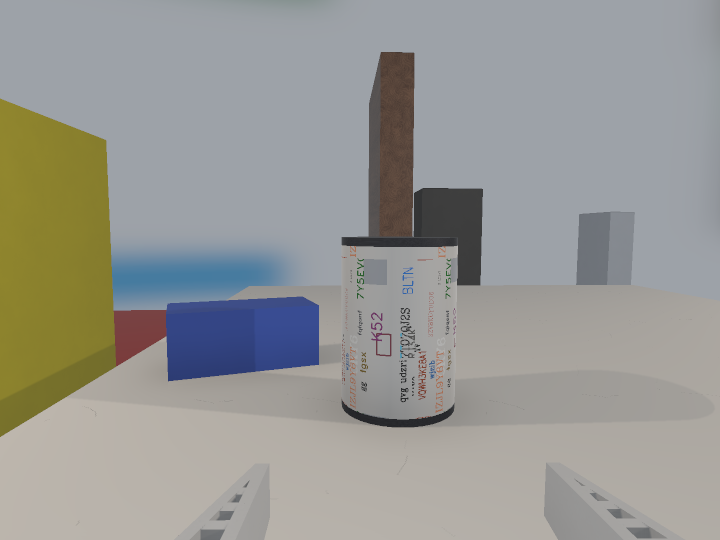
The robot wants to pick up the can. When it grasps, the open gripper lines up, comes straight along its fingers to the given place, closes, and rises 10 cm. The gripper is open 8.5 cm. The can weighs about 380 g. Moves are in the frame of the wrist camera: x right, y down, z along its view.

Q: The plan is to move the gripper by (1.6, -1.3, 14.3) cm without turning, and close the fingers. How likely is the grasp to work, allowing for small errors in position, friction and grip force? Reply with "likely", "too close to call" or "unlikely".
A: too close to call

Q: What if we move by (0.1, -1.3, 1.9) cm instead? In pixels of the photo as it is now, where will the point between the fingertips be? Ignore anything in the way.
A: (404, 426)
